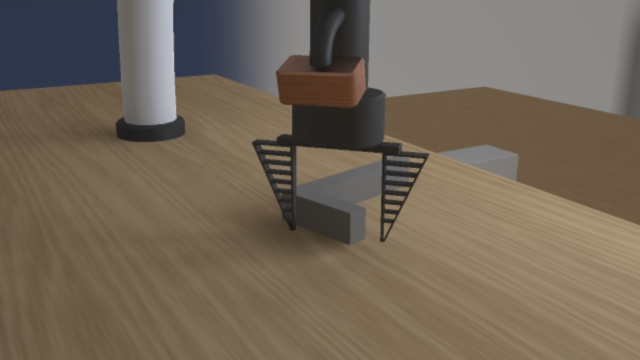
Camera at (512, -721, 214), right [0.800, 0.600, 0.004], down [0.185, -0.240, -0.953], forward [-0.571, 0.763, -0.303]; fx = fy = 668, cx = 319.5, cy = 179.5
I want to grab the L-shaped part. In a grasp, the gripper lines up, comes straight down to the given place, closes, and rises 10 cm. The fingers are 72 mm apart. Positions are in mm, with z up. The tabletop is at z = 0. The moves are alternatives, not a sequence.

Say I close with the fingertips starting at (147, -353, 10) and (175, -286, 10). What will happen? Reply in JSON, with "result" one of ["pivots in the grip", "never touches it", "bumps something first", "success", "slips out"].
{"result": "bumps something first"}

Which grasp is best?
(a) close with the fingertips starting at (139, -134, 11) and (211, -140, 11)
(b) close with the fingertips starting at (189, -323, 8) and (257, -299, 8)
(a)
